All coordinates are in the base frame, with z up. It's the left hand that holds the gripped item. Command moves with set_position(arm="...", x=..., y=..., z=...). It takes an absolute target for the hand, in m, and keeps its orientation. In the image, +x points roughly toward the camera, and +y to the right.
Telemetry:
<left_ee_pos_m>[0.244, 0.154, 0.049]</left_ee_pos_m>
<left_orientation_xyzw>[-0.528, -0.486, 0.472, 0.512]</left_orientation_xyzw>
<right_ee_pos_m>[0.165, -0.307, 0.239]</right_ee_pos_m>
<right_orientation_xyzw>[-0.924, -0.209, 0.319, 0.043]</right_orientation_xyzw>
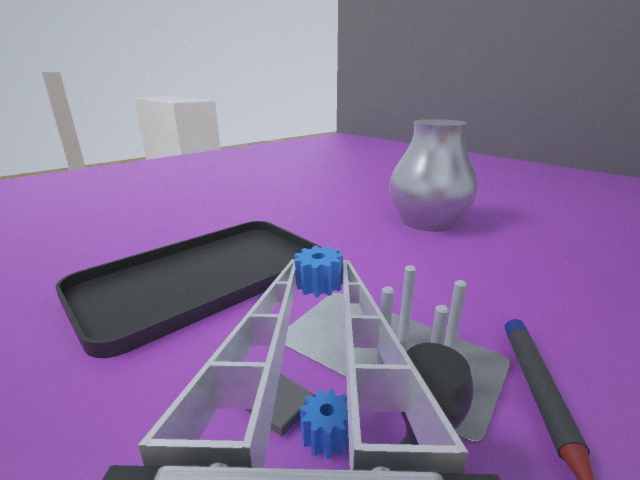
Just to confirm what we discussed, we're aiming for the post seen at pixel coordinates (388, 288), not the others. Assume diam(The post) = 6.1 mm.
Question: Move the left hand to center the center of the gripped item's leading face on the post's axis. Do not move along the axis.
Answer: set_position(arm="left", x=0.248, y=0.188, z=0.049)
